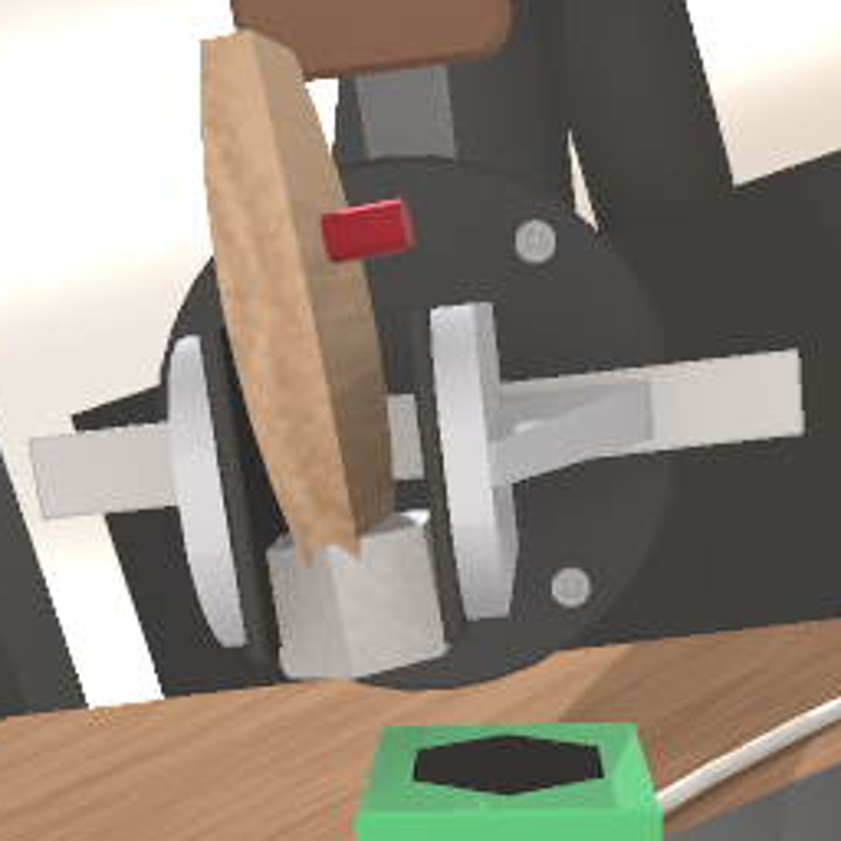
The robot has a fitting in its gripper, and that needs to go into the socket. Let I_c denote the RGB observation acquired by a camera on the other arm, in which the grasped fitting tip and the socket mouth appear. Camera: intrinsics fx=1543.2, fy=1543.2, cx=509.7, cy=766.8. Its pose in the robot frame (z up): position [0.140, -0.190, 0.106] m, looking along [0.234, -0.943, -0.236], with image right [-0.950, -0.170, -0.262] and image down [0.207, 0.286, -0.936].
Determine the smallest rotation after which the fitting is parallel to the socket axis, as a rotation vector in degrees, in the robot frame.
[1, -9, 0]
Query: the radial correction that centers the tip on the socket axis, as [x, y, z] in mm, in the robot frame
[-10.9, 10.0, -2.9]
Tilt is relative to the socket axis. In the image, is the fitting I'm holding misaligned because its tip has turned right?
Yes
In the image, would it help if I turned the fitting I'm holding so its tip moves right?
No
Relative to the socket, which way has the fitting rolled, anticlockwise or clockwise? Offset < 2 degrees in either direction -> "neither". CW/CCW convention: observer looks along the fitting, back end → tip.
clockwise
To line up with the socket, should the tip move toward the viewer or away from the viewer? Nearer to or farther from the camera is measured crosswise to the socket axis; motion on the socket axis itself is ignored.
toward
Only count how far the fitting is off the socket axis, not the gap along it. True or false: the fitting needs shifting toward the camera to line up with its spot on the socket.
True
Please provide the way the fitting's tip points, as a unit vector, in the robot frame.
[0.09, -0.03, -1.00]
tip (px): [375, 655]
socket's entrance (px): [507, 762]
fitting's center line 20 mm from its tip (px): [316, 370]
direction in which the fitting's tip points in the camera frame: [0.18, 0.94, 0.28]
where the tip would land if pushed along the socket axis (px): [378, 717]
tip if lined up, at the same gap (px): [506, 694]
